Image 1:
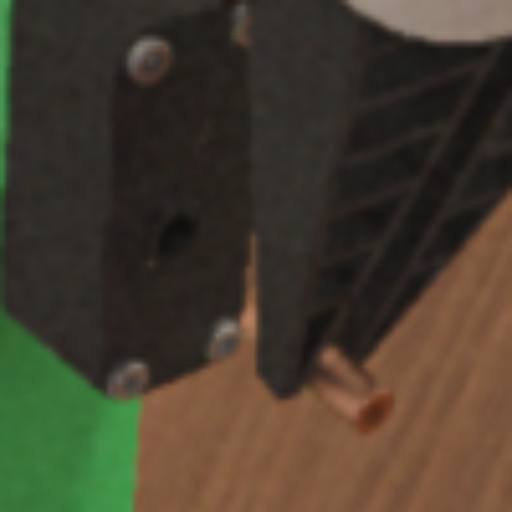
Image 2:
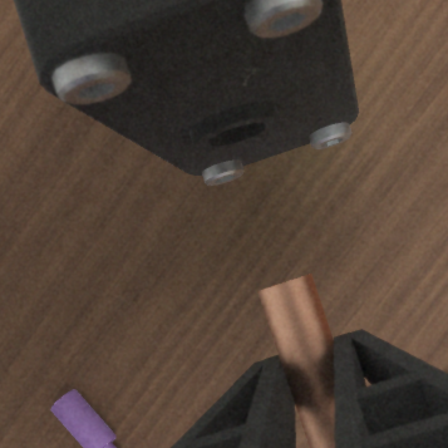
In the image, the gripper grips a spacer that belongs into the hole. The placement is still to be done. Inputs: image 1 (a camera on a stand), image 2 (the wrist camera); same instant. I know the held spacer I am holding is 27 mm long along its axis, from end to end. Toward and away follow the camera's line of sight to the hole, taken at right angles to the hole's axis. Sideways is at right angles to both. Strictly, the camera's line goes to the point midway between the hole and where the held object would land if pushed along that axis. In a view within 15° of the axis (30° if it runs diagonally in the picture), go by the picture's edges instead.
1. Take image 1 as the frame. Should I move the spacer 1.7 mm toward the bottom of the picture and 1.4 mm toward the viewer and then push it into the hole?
No. That move goes the wrong way. Tilt the spacer's rear end 2° toward the top of the picture and 3° toward the viewer, pivoting on its tip. Shift the spacer 1.7 mm toward the top of the picture and 1.4 mm toward the viewer. Then push it straight in.
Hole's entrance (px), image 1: (179, 235)
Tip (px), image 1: (260, 314)
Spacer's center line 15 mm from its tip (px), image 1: (324, 368)
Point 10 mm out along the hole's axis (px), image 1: (219, 267)
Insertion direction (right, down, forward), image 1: [-0.56, -0.51, 0.65]
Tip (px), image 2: (284, 282)
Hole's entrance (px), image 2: (237, 134)
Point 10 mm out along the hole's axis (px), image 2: (260, 206)
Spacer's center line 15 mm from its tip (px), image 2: (319, 387)
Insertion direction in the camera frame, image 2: [-0.30, -0.95, 0.02]
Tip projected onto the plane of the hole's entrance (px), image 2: (238, 138)
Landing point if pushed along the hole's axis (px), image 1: (176, 248)
